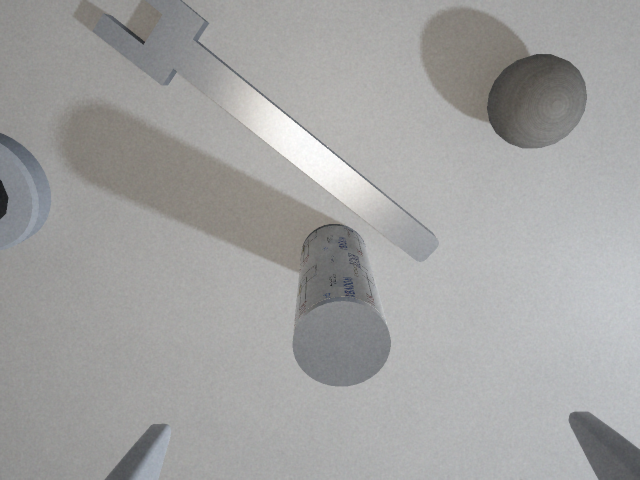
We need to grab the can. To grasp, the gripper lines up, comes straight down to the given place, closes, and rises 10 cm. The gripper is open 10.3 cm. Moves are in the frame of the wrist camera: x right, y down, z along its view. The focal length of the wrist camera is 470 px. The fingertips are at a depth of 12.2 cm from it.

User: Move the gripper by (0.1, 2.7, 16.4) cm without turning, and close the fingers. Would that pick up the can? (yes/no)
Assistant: no
